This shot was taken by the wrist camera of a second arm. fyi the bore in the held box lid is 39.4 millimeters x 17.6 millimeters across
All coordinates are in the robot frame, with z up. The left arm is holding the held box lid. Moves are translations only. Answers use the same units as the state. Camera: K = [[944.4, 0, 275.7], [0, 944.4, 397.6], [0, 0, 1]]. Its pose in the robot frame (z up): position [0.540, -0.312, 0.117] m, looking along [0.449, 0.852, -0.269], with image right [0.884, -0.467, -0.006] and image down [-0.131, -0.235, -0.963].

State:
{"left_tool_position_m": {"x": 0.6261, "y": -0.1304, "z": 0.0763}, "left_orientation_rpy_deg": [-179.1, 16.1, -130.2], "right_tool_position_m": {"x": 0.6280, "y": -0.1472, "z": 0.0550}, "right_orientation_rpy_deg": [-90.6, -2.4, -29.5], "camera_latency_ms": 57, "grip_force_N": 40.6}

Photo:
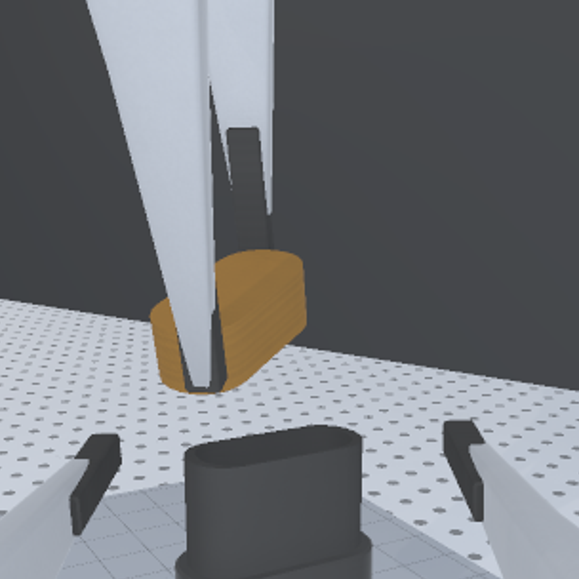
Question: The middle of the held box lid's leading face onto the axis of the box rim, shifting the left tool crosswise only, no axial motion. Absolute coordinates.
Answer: {"x": 0.6252, "y": -0.1500, "z": 0.0763}
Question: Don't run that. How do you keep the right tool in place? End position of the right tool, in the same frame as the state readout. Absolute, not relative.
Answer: {"x": 0.6280, "y": -0.1472, "z": 0.0550}
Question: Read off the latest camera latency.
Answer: 57 ms
